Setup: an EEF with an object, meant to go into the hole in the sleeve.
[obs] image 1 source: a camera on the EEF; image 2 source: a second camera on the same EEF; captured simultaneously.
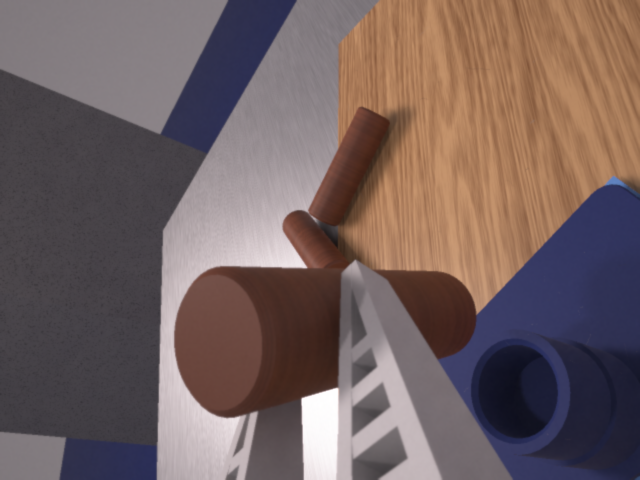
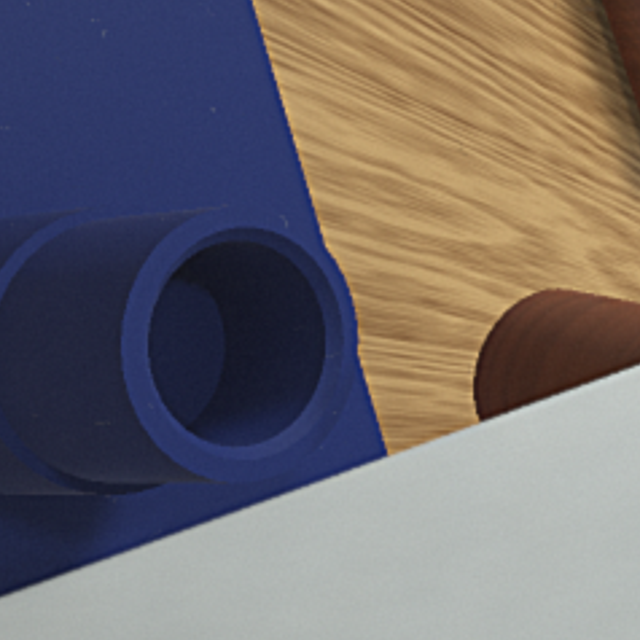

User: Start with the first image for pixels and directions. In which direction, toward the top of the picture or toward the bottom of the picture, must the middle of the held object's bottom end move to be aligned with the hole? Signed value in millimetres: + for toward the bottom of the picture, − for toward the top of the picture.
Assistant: 18
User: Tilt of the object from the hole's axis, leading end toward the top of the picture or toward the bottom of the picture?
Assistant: up
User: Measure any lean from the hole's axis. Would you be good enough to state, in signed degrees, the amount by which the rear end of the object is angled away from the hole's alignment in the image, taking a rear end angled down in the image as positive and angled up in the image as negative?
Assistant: +12°
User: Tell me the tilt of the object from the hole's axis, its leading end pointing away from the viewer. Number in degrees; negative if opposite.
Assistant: 20
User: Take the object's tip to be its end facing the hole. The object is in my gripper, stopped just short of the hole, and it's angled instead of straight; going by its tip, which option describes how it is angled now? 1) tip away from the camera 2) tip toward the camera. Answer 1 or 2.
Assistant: 1
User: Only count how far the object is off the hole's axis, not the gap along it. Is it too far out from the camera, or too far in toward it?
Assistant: Too far out from the camera, 3 mm.
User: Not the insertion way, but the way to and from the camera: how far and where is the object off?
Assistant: 3 mm too far from the camera
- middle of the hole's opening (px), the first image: [511, 389]
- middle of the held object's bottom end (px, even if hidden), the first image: [437, 313]
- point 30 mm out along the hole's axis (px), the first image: [456, 376]
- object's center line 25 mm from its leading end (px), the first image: [399, 318]
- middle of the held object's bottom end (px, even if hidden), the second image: [546, 372]
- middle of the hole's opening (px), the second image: [255, 342]
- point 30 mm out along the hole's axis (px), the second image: [409, 334]
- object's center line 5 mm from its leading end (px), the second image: [564, 377]
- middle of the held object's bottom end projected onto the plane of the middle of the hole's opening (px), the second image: [338, 380]
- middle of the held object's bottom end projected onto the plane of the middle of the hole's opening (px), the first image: [514, 338]
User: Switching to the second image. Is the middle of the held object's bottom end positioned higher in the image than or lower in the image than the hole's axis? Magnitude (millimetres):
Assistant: 7 mm lower
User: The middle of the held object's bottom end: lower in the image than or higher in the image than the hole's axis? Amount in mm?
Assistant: 7 mm lower
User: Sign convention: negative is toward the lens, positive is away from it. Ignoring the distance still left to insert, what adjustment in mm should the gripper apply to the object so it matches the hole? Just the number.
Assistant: -17
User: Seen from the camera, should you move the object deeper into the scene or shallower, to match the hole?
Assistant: Shallower
